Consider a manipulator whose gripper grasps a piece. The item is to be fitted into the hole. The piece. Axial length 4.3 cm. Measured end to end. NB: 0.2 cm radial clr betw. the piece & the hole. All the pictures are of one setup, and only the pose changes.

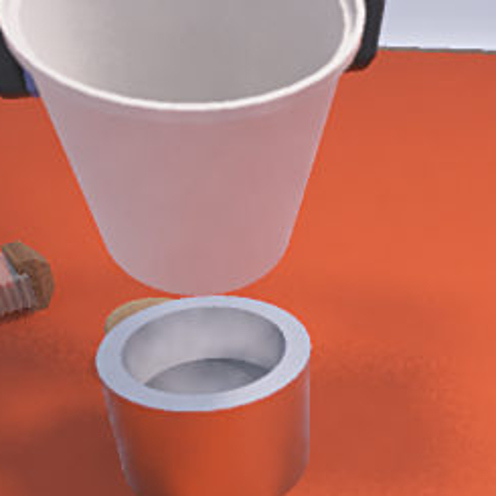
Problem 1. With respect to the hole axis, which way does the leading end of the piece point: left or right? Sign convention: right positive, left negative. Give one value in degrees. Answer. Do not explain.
-2

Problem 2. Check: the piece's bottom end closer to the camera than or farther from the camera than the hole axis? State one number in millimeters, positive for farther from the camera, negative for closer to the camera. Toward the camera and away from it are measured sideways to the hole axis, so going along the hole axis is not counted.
-11.6
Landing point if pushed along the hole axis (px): (213, 370)
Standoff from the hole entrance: 36.0 mm

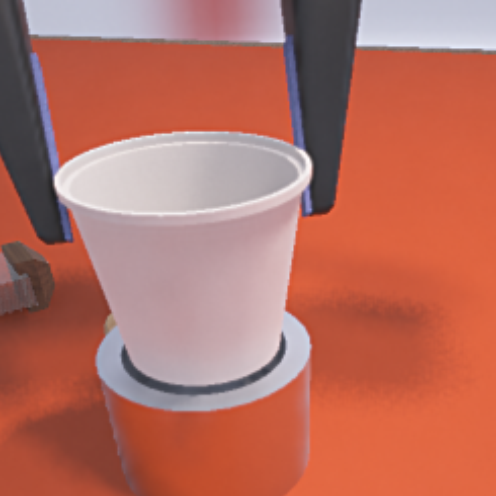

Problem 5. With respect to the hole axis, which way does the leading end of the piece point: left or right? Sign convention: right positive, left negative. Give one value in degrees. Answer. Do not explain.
0

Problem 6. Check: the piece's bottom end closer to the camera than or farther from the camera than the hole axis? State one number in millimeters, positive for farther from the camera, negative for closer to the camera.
0.2
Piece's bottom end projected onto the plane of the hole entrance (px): (204, 346)
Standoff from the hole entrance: 1.0 mm

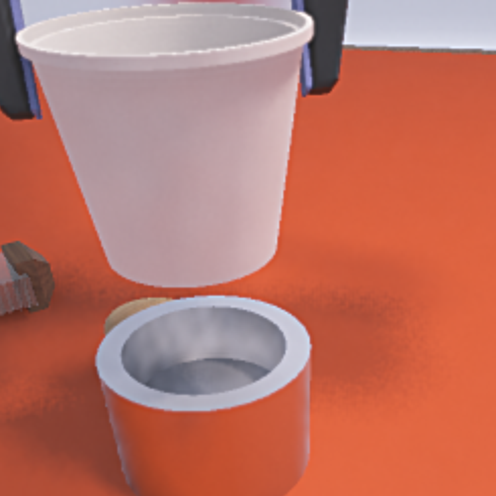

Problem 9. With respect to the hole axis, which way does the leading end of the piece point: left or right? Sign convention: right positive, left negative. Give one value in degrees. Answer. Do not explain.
0

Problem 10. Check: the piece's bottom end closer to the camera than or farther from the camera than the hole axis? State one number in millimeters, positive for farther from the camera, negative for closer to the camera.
0.0
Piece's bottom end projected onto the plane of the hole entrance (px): (204, 346)
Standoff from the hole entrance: 26.1 mm

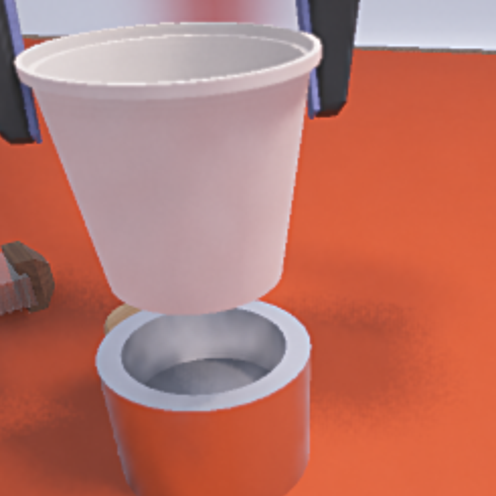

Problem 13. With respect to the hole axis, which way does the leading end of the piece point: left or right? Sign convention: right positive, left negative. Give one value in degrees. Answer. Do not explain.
0

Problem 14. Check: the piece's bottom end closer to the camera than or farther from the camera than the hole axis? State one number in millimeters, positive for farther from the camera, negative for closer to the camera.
-7.2
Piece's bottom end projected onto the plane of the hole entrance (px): (206, 361)
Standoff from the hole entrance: 23.7 mm
